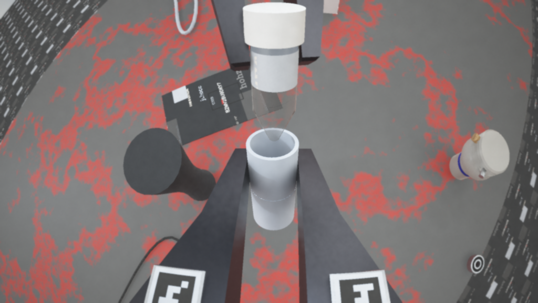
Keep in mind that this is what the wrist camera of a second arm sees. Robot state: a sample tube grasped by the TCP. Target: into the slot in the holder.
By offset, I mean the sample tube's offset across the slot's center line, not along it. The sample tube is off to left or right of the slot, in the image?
Right
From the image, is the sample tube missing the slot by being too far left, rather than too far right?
No
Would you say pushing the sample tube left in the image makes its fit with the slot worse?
No
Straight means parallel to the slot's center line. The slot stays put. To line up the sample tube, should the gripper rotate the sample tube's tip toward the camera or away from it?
Rotate the tip 2° toward the camera.
